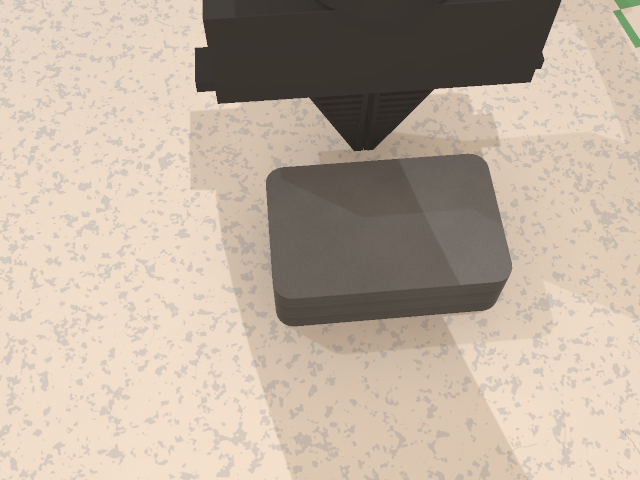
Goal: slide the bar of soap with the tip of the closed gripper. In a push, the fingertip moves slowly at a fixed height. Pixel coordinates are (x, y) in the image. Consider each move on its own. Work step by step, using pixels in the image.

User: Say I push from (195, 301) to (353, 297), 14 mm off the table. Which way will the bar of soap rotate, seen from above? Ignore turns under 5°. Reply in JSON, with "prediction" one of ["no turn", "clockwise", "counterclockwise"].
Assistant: Center of mass: (382, 238)
Looking along the push, its line passes 25 mm right of the center of mass.
Pushing on the right turns it counterclockwise.
Answer: {"prediction": "counterclockwise"}

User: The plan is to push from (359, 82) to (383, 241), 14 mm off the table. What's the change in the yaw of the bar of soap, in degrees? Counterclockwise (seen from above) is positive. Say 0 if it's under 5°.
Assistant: Center of mass: (382, 238)
The line of the push goes through the center of mass.
That leaves almost no lever to turn it.
Answer: 0

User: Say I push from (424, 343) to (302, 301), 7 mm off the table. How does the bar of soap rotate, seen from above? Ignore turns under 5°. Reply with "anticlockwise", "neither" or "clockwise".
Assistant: Center of mass: (382, 238)
Looking along the push, its line passes 34 mm left of the center of mass.
Pushing on the left turns it clockwise.
Answer: clockwise

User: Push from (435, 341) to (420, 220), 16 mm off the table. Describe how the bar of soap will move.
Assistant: Center of mass: (382, 238)
Looking along the push, its line passes 15 mm right of the center of mass.
Pushing on the right turns it counterclockwise.
Answer: It slides, and turns counterclockwise by about 25° (seen from above).

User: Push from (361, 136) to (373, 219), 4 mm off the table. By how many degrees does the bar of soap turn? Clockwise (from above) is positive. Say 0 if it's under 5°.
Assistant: Center of mass: (382, 238)
Looking along the push, its line passes 1 mm right of the center of mass.
That leaves almost no lever to turn it.
Answer: 0
